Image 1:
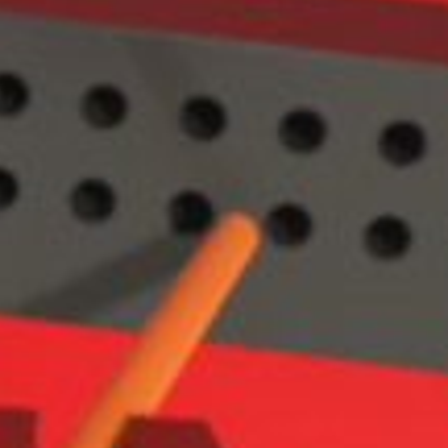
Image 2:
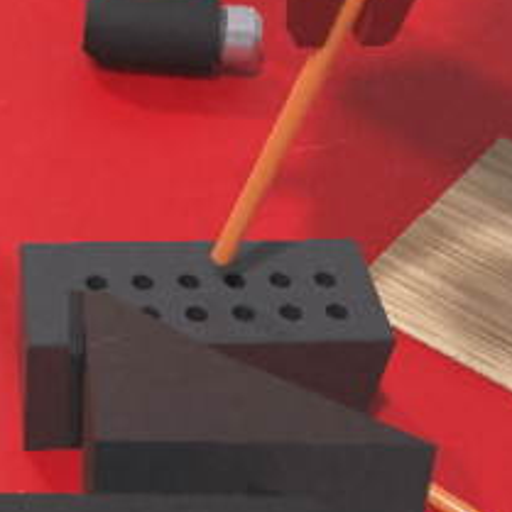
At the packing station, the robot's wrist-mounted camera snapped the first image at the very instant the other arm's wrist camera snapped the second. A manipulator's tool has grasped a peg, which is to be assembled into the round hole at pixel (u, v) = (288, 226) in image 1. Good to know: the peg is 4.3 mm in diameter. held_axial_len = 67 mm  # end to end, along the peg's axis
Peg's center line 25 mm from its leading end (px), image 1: (179, 320)
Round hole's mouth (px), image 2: (189, 280)
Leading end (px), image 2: (221, 258)
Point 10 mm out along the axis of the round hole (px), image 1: (294, 259)
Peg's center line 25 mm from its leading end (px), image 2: (270, 159)
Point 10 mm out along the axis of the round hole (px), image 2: (196, 244)
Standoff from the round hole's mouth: 7 mm
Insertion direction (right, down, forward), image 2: [-0.06, 0.68, 0.73]
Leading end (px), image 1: (235, 235)

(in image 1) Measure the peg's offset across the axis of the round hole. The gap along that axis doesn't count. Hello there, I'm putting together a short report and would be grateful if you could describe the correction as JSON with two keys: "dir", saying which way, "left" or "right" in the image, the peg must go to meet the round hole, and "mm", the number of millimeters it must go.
{"dir": "right", "mm": 5}

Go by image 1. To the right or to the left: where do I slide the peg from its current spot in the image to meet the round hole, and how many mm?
To the right, 5 mm

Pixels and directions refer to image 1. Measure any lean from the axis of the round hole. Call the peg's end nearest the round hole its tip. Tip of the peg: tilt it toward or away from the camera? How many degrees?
Toward, 2.9°

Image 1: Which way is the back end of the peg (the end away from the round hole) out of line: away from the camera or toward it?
Toward it
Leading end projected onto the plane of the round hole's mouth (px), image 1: (232, 214)

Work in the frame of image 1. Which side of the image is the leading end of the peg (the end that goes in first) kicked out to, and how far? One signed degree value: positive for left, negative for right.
-12.6°

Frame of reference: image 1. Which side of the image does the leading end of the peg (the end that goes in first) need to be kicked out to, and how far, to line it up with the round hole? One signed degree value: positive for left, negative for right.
12.6°

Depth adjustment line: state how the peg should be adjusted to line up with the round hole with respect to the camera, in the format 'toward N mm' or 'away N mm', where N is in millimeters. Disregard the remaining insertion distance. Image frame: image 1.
away 2 mm

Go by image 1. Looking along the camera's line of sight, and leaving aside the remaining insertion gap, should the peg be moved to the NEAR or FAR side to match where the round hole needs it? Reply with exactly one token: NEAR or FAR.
FAR
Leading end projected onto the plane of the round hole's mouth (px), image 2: (216, 282)

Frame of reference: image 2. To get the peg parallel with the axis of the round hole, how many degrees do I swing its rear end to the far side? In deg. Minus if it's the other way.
-4.6

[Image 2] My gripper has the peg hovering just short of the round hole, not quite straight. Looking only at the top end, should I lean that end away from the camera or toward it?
Toward the camera.
